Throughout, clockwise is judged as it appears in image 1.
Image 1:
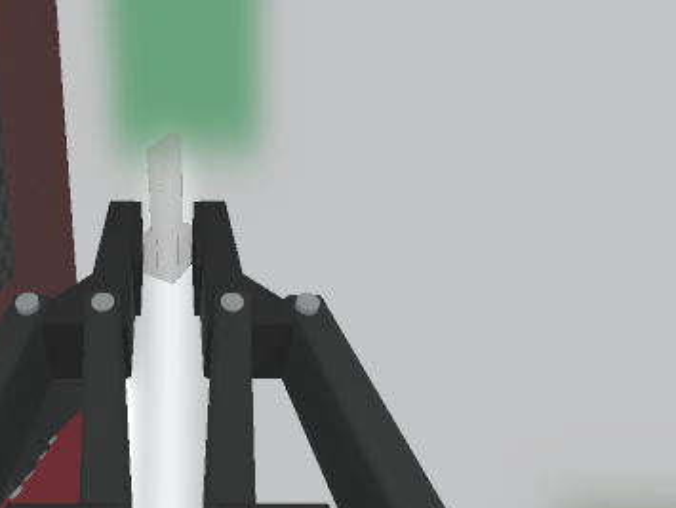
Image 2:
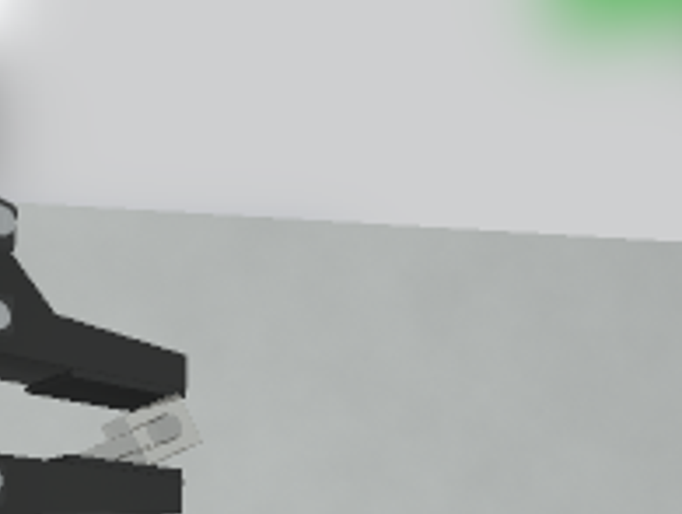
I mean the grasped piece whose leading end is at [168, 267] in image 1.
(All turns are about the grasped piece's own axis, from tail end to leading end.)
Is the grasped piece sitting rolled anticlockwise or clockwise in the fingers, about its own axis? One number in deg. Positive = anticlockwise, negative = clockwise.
-30

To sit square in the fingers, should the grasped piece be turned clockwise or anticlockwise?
Anticlockwise

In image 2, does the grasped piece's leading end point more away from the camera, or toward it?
Toward
